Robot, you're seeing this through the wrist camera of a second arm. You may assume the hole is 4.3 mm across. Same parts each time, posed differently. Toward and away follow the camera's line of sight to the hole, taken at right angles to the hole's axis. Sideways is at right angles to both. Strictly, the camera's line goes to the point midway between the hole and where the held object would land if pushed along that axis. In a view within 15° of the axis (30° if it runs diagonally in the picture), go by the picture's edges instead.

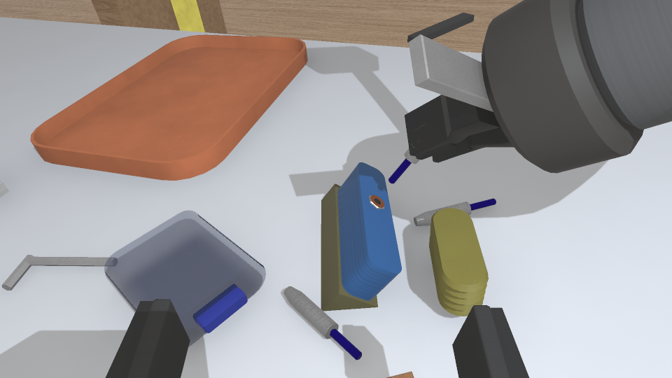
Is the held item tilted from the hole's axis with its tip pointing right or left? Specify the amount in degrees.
0.0°
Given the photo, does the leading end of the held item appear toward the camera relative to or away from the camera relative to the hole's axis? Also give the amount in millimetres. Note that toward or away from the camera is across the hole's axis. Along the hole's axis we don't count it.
6.8 mm away
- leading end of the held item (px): x=390, y=181
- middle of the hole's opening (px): x=377, y=201
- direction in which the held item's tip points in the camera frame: [-0.51, 0.67, 0.54]
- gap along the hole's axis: 10.8 mm

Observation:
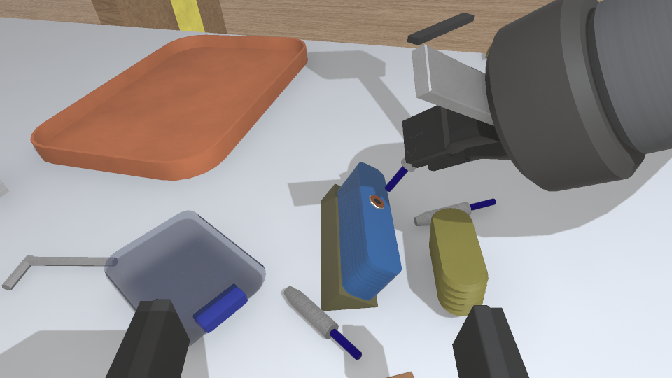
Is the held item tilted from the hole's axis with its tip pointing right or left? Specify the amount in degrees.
0.0°
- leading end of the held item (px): x=387, y=189
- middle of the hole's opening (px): x=377, y=201
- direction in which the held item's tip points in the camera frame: [-0.51, 0.67, 0.53]
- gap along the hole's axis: 9.3 mm

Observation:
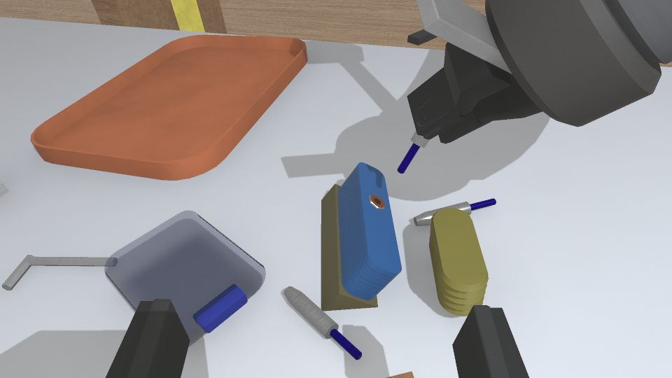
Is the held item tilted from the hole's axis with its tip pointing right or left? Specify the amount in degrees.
8.2° right
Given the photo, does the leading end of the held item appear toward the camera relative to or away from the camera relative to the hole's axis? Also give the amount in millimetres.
0.5 mm away
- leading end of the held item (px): x=399, y=172
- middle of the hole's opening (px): x=377, y=201
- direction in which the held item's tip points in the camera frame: [-0.44, 0.79, 0.43]
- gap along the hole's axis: 21.7 mm

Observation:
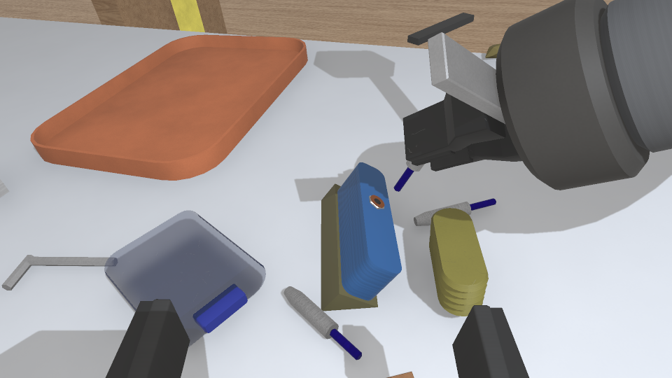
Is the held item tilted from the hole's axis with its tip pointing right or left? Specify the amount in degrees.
4.9° right
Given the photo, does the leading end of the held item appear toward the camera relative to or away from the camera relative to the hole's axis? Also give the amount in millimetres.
4.5 mm away
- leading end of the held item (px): x=396, y=189
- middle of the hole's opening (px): x=377, y=201
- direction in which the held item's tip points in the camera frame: [-0.39, 0.68, 0.63]
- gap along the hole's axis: 10.7 mm

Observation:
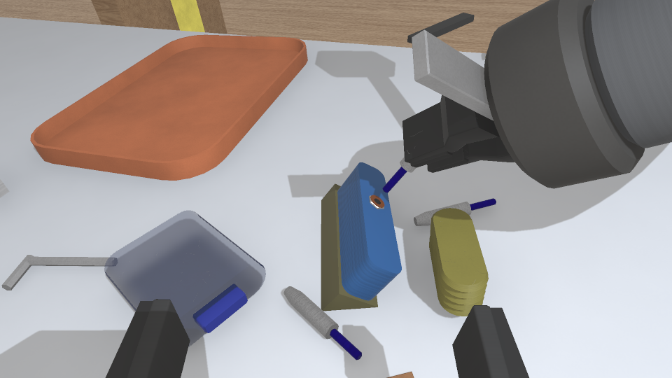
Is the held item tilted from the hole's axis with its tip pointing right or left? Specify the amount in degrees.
1.1° left
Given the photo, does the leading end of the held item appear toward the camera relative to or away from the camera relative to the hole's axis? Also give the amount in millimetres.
1.4 mm toward
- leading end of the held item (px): x=384, y=190
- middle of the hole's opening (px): x=377, y=201
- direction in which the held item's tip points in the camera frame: [-0.55, 0.68, 0.49]
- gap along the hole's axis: 8.7 mm

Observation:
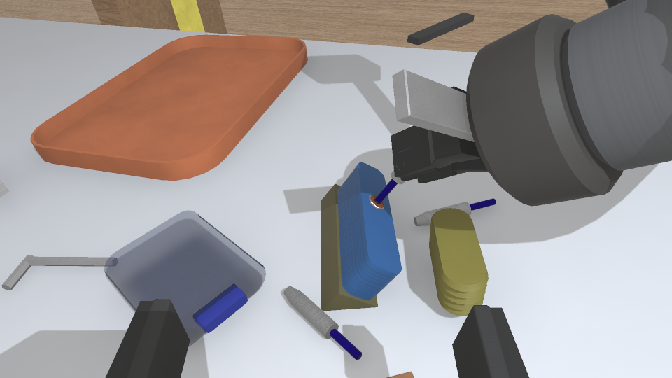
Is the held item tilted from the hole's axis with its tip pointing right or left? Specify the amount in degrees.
0.0°
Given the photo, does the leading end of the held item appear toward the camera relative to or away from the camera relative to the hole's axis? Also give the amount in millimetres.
0.0 mm
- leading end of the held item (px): x=377, y=201
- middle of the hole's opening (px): x=377, y=201
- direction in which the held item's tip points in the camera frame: [-0.51, 0.67, 0.53]
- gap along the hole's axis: 0.2 mm

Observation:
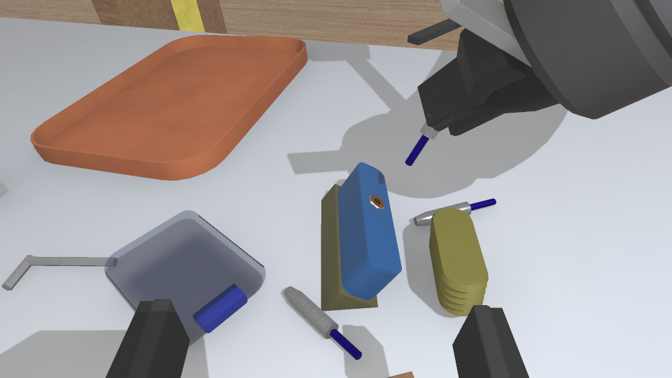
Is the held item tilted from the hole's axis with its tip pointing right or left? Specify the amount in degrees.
7.0° right
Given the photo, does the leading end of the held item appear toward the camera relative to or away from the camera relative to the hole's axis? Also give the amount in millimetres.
1.0 mm away
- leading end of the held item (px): x=407, y=164
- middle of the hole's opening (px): x=377, y=201
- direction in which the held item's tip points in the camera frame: [-0.45, 0.78, 0.43]
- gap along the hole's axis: 27.7 mm

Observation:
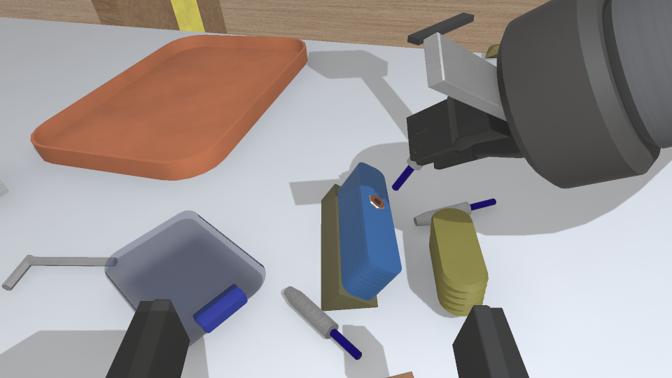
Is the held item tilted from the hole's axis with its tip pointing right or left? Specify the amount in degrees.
2.0° right
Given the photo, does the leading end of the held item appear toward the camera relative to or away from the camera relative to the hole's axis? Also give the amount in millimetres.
1.2 mm toward
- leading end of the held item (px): x=394, y=188
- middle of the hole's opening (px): x=377, y=201
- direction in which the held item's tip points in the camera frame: [-0.46, 0.67, 0.58]
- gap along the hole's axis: 13.1 mm
